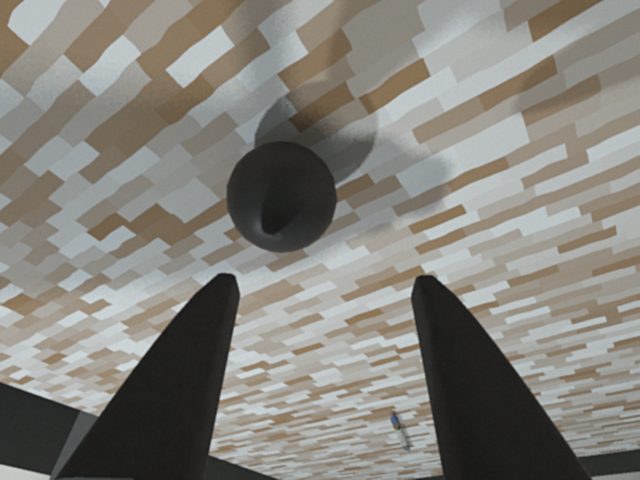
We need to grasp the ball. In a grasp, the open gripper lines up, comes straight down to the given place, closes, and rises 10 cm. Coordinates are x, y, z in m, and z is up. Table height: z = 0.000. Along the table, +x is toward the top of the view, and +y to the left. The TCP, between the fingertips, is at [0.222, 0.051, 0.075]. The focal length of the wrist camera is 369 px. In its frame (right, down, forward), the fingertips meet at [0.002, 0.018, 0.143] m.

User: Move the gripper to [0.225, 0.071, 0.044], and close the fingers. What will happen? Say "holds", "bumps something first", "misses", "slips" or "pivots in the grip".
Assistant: slips
